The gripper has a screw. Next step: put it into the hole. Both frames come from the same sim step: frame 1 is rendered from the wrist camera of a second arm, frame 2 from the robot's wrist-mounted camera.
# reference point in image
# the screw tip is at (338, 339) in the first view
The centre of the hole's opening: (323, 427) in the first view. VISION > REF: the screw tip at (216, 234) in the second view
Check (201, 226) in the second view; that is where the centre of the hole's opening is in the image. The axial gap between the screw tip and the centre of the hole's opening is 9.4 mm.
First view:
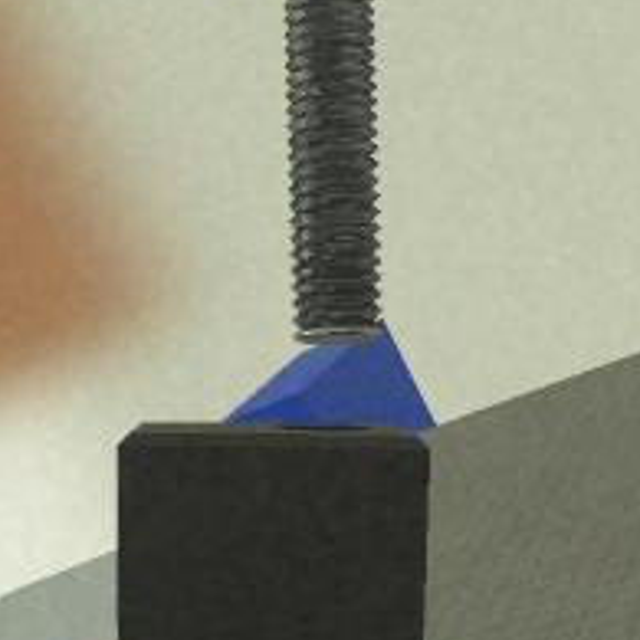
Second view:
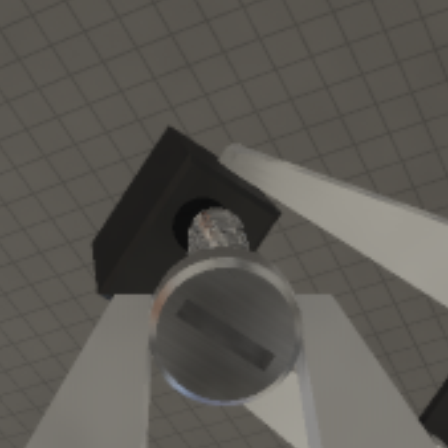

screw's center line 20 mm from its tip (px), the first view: (333, 157)
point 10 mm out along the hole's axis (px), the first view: (325, 334)
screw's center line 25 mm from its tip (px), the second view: (219, 267)
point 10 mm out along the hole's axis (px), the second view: (209, 238)
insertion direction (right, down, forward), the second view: [-0.20, -0.26, 0.95]
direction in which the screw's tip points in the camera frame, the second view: [-0.08, -0.23, 0.97]
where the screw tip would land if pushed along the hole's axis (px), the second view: (209, 222)
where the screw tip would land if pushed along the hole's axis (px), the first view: (336, 428)

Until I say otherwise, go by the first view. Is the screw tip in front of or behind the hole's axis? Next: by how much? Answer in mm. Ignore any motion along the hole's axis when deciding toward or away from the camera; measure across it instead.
in front, 0.7 mm

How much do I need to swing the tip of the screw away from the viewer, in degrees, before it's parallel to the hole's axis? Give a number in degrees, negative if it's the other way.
+6.3

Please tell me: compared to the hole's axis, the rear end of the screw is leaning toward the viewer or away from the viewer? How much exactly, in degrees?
away, 6.3 deg

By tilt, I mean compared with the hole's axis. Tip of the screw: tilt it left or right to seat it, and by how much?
Left by 2.9°
